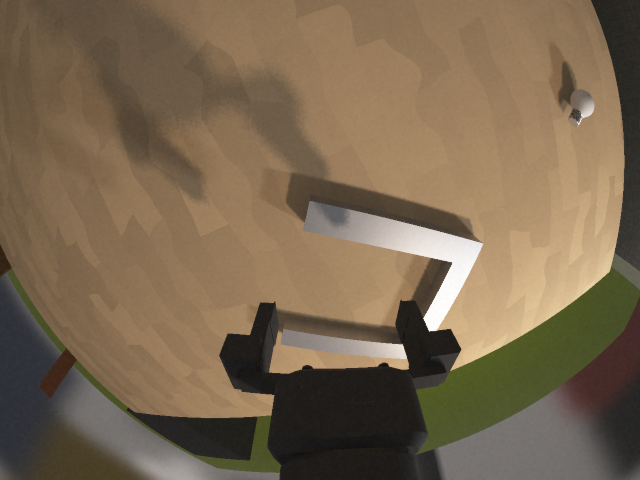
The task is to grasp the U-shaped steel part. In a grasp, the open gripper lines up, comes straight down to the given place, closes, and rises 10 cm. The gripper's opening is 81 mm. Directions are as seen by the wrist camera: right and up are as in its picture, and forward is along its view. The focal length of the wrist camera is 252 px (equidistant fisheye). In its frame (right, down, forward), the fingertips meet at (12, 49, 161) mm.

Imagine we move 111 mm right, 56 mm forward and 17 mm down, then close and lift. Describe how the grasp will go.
The fingers miss it, and close on air.

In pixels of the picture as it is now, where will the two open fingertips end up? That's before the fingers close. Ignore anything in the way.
(408, 311) and (479, 304)

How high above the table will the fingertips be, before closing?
23 mm
